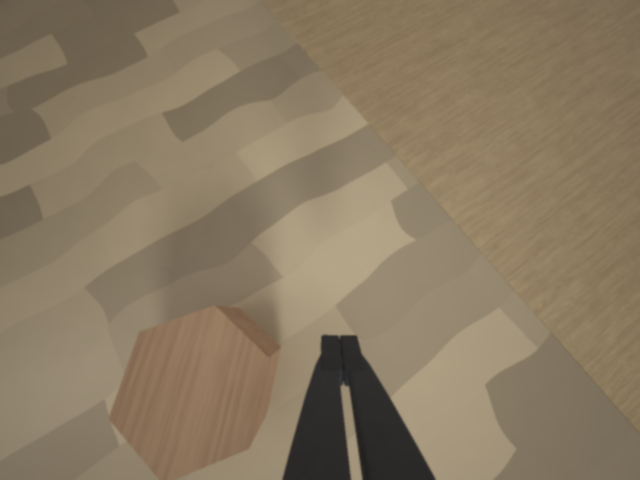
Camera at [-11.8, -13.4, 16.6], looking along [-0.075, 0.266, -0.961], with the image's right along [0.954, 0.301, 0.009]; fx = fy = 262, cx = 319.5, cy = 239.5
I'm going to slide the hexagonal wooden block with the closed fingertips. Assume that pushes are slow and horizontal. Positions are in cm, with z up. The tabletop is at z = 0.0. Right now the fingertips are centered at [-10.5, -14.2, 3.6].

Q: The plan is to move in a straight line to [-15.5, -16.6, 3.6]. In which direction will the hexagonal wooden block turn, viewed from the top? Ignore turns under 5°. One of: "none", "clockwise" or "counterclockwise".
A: counterclockwise
